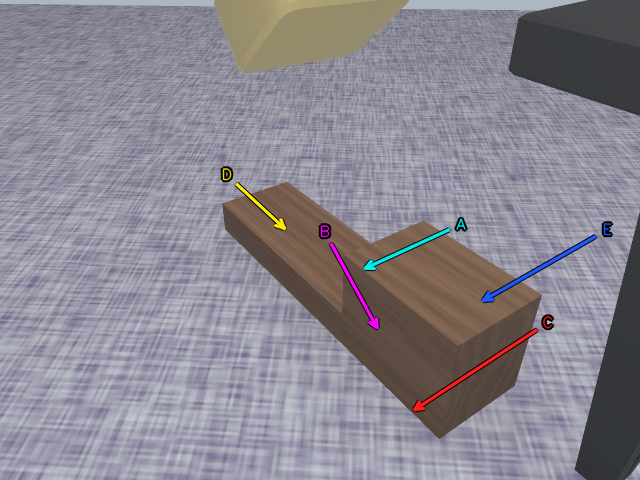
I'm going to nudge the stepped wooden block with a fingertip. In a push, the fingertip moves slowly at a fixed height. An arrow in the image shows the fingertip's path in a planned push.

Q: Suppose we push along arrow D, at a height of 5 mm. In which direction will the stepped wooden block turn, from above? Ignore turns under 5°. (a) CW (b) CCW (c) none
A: c
